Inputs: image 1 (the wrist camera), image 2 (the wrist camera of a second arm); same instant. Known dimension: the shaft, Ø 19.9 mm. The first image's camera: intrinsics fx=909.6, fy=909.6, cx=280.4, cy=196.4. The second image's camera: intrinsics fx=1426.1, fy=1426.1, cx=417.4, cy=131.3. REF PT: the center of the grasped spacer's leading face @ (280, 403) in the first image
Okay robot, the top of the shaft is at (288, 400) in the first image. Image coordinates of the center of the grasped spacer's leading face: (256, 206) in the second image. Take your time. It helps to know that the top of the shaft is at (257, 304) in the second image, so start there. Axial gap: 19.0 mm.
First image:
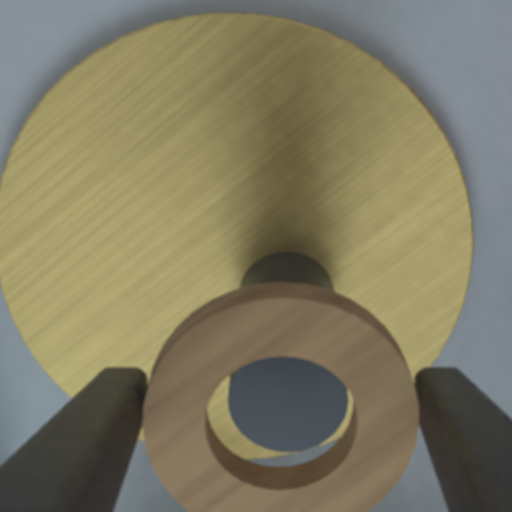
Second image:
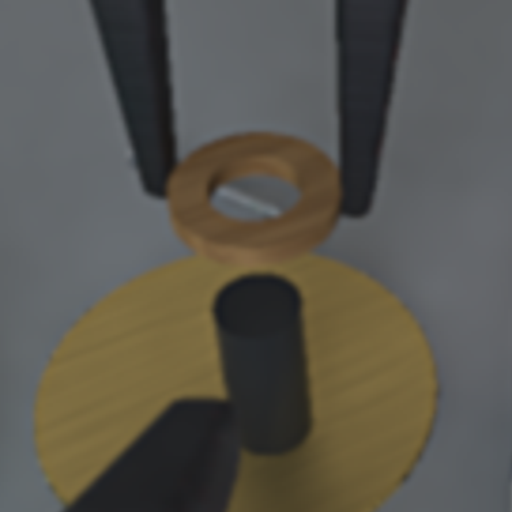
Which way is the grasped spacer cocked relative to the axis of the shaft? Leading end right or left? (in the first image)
Left

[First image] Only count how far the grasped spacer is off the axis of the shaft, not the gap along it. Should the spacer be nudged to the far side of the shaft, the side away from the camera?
Yes

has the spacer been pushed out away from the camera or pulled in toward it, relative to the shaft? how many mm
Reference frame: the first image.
pulled in toward the camera, 11.1 mm

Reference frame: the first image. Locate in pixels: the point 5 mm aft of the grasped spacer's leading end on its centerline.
(281, 422)

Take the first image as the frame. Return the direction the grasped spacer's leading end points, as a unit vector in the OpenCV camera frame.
[-0.03, -0.31, 0.95]

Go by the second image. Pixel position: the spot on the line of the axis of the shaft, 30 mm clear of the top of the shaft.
(244, 204)

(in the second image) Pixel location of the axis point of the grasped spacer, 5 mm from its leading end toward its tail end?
(255, 189)

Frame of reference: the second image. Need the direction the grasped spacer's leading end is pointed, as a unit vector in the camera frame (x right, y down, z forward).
[-0.02, 0.77, 0.64]

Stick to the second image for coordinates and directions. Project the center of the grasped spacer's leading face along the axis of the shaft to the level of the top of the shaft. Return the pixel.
(263, 268)

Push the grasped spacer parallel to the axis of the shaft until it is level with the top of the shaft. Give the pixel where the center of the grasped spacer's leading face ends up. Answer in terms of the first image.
(280, 340)

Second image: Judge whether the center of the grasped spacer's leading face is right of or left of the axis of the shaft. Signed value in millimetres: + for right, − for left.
2.3

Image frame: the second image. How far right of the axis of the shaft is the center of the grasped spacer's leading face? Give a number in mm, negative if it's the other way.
2.3

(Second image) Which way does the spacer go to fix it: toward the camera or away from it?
Toward the camera, 10.9 mm.

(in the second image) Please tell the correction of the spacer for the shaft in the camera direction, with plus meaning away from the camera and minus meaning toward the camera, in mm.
-10.9 mm
